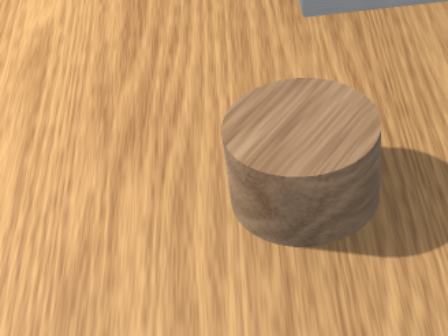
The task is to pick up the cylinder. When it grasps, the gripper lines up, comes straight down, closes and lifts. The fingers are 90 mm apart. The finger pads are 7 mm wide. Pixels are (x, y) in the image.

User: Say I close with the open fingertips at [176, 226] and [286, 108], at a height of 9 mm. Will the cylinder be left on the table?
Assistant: Yes.
